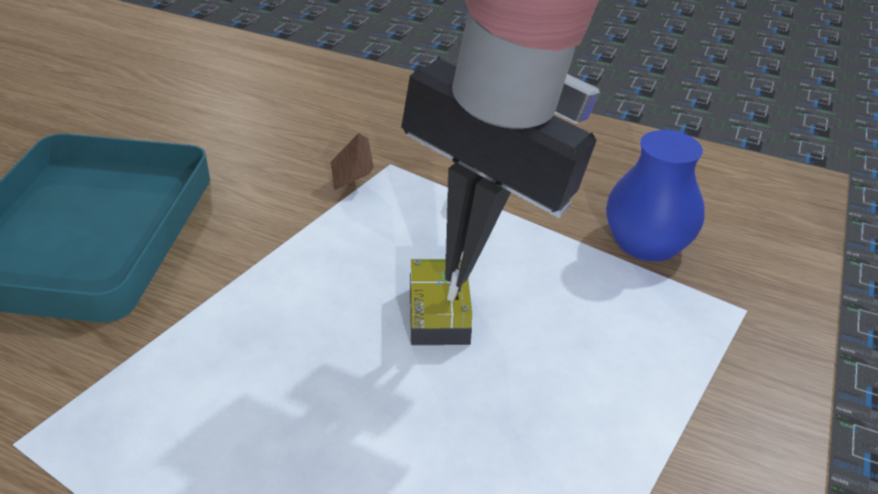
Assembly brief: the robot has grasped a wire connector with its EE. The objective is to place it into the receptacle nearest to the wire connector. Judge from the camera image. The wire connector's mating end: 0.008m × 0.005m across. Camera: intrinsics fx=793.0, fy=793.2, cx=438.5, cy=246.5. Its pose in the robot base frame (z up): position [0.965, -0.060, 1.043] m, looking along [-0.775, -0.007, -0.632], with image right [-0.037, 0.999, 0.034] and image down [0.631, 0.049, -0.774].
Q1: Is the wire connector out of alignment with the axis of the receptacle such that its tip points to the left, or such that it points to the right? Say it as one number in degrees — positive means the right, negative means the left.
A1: -8

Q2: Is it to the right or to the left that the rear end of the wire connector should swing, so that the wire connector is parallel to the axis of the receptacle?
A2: Left

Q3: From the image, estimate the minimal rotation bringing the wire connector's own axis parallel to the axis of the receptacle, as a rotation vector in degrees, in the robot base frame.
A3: [8, -3, 0]

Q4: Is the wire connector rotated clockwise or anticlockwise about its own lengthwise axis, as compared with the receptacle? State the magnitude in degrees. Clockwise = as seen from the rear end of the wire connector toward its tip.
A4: Hard to tell from this view: somewhere between 43 degrees clockwise and 9 degrees clockwise. A closer look or another angle would help.

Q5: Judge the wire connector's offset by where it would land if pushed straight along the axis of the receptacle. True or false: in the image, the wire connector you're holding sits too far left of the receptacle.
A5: True

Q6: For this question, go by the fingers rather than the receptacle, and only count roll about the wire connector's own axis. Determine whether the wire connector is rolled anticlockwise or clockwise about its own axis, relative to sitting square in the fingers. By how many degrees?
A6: Can't tell exactly from this view: probably between 8 degrees clockwise and 25 degrees anticlockwise. A closer look or another angle would help.

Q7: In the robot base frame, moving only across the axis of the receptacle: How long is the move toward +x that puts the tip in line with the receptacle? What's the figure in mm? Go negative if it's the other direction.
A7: -3.7

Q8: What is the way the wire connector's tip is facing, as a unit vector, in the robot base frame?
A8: [-0.05, -0.14, -0.99]

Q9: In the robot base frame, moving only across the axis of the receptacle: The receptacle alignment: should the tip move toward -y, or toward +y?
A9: +y

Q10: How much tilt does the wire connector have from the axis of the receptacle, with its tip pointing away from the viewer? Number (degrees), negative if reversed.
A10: 3

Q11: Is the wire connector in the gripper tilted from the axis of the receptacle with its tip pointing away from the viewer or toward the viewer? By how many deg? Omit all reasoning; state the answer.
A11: Away, 3 degrees

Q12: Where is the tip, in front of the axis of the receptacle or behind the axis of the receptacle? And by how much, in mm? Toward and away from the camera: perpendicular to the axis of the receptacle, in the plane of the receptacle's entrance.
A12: In front, 3.7 mm

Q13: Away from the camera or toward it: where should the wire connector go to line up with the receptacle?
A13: Away from it
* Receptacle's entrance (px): [455, 296]
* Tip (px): [451, 297]
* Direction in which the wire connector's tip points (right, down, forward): [-0.17, 0.73, 0.66]
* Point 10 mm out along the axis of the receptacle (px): [455, 286]
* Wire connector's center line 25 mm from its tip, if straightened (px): [453, 273]
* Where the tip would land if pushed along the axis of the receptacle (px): [451, 299]
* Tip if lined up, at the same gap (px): [455, 294]
